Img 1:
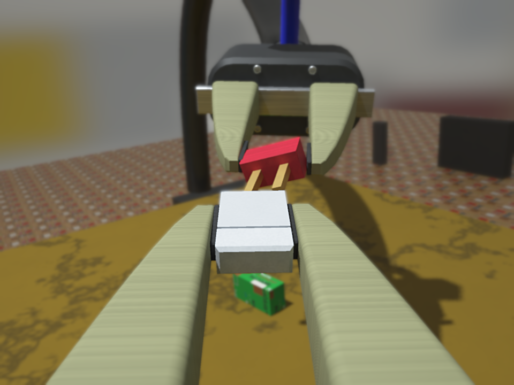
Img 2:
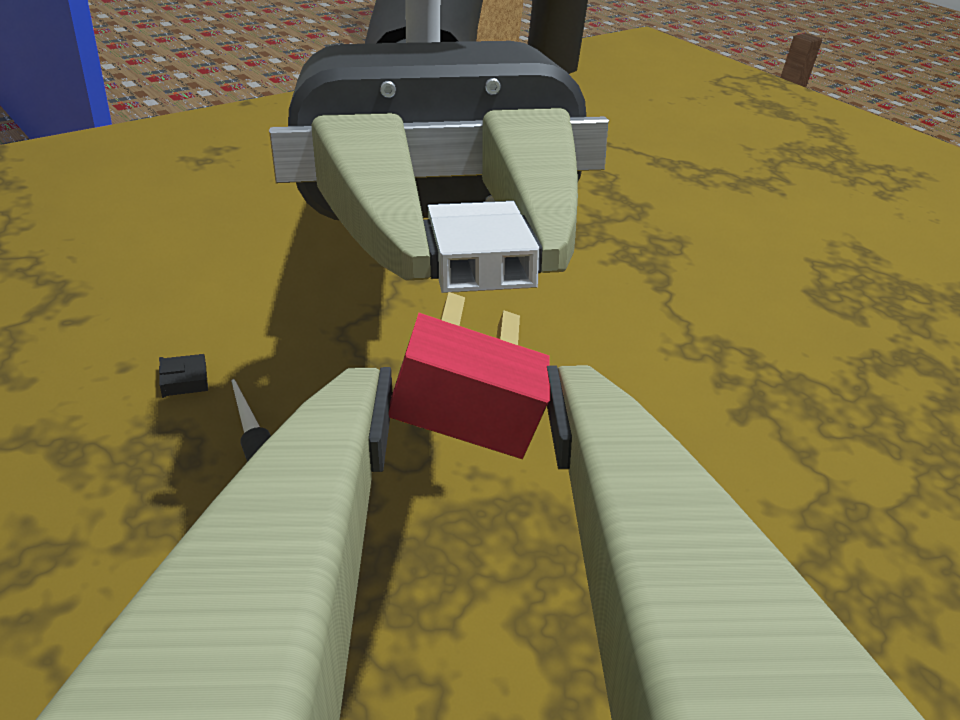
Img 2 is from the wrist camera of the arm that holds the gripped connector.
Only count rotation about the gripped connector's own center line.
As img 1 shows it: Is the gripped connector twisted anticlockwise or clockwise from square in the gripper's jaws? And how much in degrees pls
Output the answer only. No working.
Anticlockwise, 18°

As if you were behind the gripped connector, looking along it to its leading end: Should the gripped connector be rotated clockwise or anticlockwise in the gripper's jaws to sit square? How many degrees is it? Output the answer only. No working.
Anticlockwise, 18°

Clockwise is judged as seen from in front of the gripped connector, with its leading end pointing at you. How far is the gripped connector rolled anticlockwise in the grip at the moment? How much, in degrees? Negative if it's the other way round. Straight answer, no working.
18

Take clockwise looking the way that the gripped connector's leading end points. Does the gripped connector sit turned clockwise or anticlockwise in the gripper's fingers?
Clockwise
